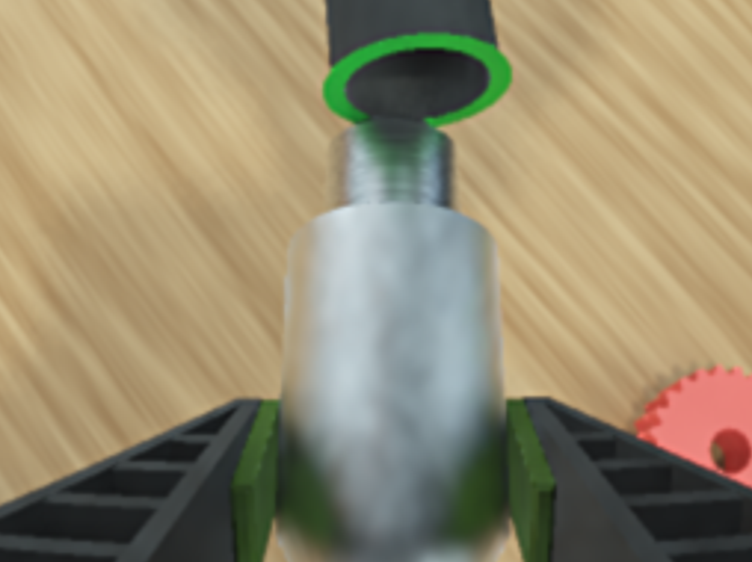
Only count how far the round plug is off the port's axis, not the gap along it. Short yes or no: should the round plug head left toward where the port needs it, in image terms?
No
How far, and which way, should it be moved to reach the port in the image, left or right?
3.3 mm right
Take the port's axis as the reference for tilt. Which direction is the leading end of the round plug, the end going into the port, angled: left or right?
right
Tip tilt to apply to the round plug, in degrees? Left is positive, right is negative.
+4°
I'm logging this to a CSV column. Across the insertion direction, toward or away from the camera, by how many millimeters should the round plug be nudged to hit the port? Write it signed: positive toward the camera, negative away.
9.8
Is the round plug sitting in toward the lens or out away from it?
out
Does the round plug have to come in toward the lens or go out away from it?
in
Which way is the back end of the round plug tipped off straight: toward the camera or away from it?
The back end is tipped toward the camera.
